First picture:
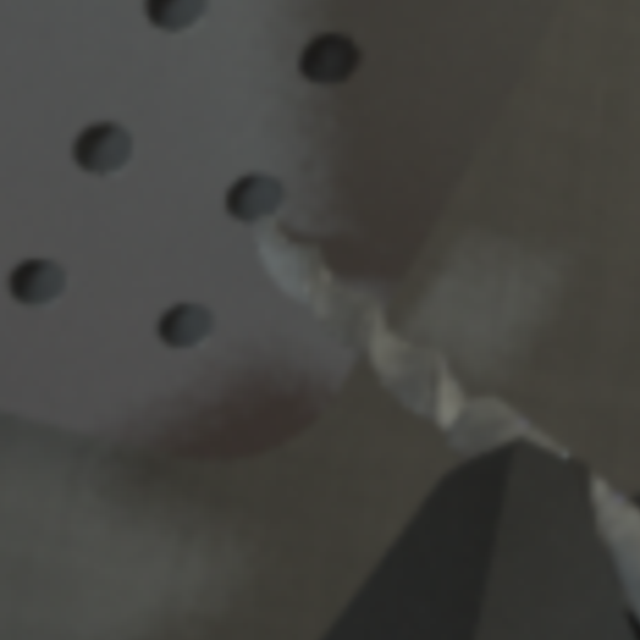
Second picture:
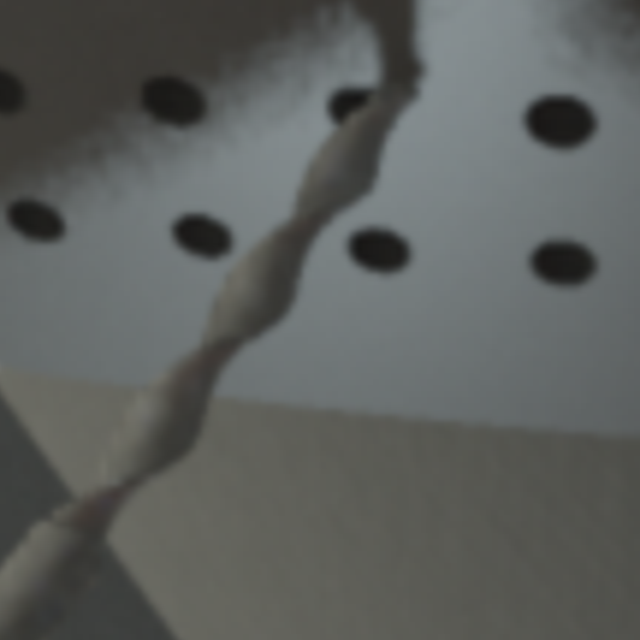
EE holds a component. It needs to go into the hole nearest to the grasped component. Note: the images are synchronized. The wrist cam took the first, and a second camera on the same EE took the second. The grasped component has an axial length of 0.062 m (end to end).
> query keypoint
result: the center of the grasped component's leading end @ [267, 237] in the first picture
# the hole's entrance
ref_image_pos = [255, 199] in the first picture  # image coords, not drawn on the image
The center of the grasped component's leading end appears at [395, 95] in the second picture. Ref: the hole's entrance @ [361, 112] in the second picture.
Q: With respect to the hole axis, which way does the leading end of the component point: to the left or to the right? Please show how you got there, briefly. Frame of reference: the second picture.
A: Leading end at [395, 95]
30 mm back along its center line: [118, 484]
If it were straight, that would be at [269, 524]
The difference has a component of 158.5 px to the left
At about 20.77 px/mm, that's 158.5 / 20.77 = 7.6 mm
Its rear end leans asin(7.6 / 30) = 15° that way, so its leading end points to the right
Final answer: right
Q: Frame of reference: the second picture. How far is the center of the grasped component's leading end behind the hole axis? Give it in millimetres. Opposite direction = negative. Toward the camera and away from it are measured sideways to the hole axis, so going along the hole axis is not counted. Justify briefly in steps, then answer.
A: The second picture: leading end at [395, 95], hole at [361, 112]
The first picture: leading end at [267, 237], hole at [255, 199]
Let g be the gap along the axis, d the offset away from the second picture's camera, and s the offset to the right in the second picture
s ≈ 1.7 mm
In the second picture it looks -1.5 mm out along the axis: 0.7 g + 0.71 d - 0.01 s = -1.5
In the first picture it looks 2.9 mm out along the axis: 0.57 g - 0.73 d + 0.39 s = 2.9
Solving: g = 0.6 mm, d = -2.6 mm
Final answer: -2.6
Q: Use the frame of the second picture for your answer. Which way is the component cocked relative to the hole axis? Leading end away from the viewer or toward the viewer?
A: toward
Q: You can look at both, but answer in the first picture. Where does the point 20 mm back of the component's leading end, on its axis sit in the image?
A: [376, 337]
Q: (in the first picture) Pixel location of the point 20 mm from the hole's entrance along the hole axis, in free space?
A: [327, 367]
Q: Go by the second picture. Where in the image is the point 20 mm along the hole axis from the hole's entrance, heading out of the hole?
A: [282, 374]
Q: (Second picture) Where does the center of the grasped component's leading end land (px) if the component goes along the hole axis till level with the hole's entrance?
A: [397, 88]
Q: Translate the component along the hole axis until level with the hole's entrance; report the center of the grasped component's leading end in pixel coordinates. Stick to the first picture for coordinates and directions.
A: [266, 233]
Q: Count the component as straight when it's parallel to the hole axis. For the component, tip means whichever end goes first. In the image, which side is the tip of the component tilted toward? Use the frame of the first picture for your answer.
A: Left
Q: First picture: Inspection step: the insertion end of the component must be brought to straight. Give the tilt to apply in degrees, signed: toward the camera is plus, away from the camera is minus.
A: 11°
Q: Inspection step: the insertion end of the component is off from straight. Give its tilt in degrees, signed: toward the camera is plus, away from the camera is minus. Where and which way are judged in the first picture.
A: -11°
